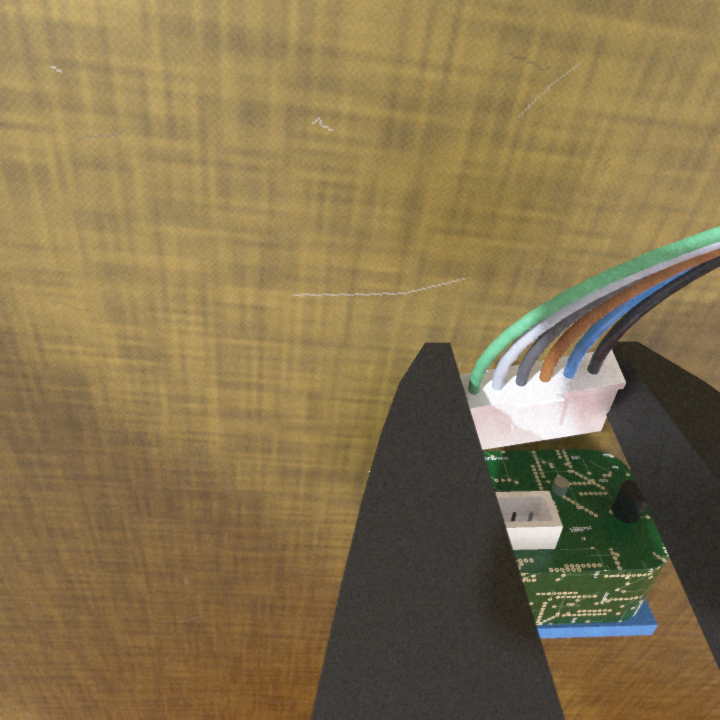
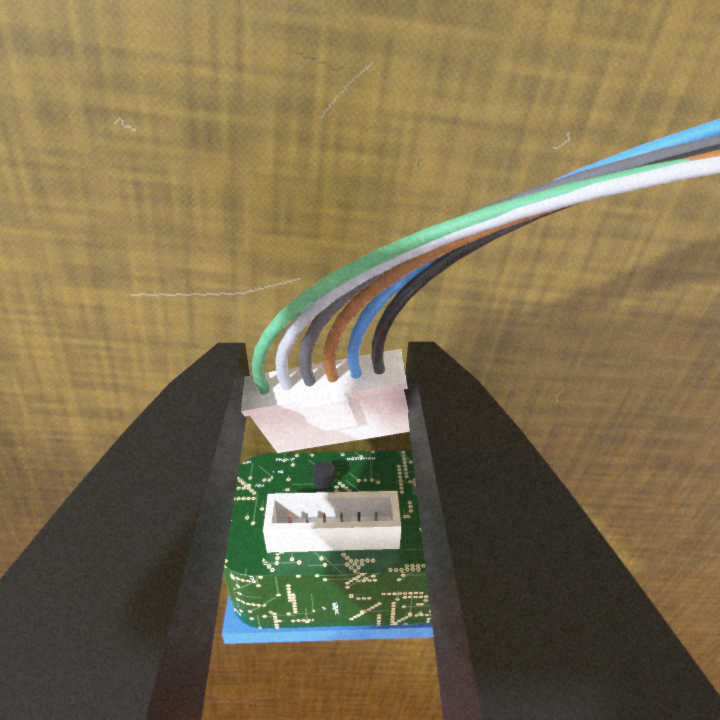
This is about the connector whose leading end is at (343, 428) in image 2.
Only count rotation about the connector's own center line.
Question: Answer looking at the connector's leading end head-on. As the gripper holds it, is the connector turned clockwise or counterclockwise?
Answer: clockwise
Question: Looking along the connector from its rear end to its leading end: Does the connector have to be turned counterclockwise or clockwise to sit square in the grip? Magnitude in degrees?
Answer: 4 deg clockwise
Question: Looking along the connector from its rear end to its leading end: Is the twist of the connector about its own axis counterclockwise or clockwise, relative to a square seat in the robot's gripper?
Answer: counterclockwise
